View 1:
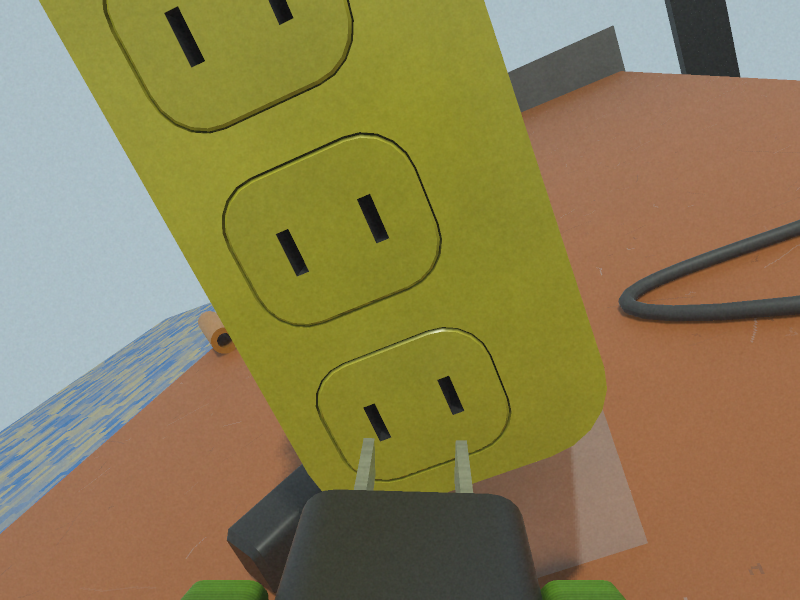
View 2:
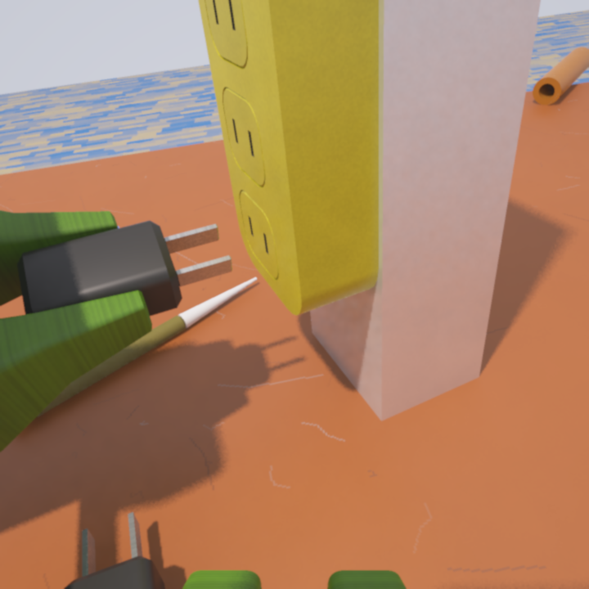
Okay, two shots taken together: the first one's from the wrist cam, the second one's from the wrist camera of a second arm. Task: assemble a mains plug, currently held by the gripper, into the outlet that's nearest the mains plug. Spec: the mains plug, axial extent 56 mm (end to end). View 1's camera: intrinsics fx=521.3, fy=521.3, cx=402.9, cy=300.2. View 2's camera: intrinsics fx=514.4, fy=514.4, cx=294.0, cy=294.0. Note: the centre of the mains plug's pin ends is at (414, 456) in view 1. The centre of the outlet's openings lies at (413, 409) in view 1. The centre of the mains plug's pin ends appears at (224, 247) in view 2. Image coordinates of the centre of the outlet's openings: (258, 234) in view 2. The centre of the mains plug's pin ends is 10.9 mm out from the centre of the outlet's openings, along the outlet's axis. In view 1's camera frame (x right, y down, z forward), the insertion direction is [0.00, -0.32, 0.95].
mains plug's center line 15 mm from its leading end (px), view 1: (412, 538)
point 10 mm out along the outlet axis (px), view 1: (415, 445)
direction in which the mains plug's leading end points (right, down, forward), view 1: [0.04, -0.34, 0.94]
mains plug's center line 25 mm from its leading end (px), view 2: (142, 270)
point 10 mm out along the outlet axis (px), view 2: (227, 244)
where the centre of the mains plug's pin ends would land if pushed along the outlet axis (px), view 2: (258, 237)
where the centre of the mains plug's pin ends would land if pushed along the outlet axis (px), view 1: (413, 415)
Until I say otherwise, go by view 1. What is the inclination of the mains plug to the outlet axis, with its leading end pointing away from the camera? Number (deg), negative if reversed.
-1
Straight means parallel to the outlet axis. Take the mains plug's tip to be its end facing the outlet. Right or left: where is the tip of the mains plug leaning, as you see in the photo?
right
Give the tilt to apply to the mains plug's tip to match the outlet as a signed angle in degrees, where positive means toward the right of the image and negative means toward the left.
-2°
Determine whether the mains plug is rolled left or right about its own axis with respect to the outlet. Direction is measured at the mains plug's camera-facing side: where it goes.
right
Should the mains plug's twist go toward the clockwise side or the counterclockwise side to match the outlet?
counterclockwise
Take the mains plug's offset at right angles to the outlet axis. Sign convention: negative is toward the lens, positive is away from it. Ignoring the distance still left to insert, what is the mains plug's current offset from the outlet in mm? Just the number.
1.2
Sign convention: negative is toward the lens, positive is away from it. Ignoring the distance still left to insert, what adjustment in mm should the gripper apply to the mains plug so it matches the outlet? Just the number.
-1.2
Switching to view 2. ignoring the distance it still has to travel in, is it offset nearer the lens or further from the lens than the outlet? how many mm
further from the lens, 1.0 mm
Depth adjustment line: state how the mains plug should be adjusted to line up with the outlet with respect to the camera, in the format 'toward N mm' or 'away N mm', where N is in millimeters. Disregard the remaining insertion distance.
toward 1.0 mm
